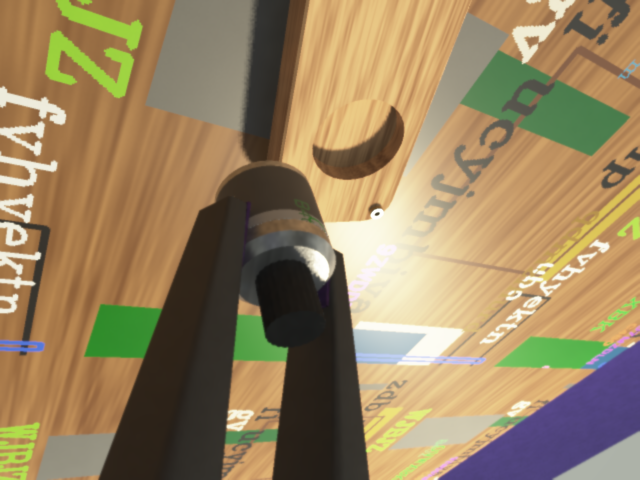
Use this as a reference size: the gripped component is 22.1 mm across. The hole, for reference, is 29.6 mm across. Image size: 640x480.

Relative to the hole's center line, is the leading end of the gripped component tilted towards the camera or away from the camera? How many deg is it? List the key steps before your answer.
If it were straight, the gripped component would be seen about 42° from end-on
It's seen about 41° from end-on
Its back end leans 42 - 41 = 1° towards the camera, so its leading end points away from the camera
Answer: away, 1°
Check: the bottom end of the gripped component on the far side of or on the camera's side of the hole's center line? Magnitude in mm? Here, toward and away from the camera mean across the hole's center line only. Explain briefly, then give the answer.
Leading end at [262, 195], hole at [358, 142]
Gap along the axis ≈ 31.9 mm
Pushed straight in, it lands at [242, 118]
Its miss has a component of 67.1 px towards the camera
Scale that way ≈ 2.82 px/mm
Offset = 67.1 / 2.82 = 23.8 mm
Answer: camera's side, 23.8 mm
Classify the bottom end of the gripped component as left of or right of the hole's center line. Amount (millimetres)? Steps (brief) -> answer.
Leading end at [262, 195], hole at [358, 142]
Gap along the axis ≈ 31.9 mm
Pushed straight in, it lands at [242, 118]
Its miss has a component of 98.8 px left
Scale that way ≈ 3.46 px/mm
Offset = 98.8 / 3.46 = 28.6 mm
Answer: left, 28.6 mm
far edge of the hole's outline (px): [368, 175]
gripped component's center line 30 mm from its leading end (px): [287, 296]
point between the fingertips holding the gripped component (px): [276, 230]
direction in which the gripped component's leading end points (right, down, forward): [-0.24, -0.69, 0.68]
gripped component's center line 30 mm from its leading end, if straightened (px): [290, 299]
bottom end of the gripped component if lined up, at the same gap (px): [396, 213]
